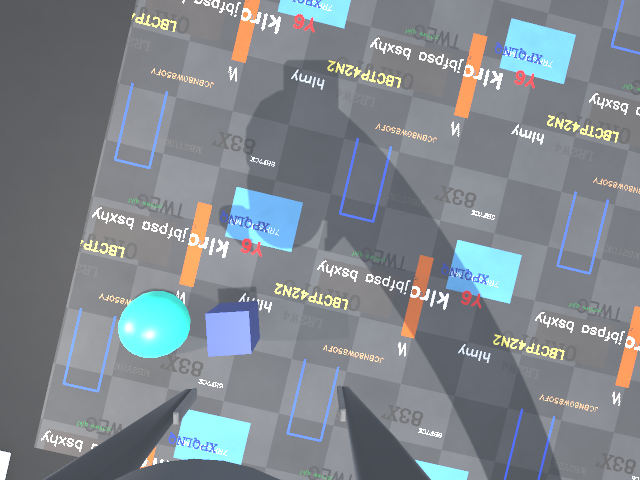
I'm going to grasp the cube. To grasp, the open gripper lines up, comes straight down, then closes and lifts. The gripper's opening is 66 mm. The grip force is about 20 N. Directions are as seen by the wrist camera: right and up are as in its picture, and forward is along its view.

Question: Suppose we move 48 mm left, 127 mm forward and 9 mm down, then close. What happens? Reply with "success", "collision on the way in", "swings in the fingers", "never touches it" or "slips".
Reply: success
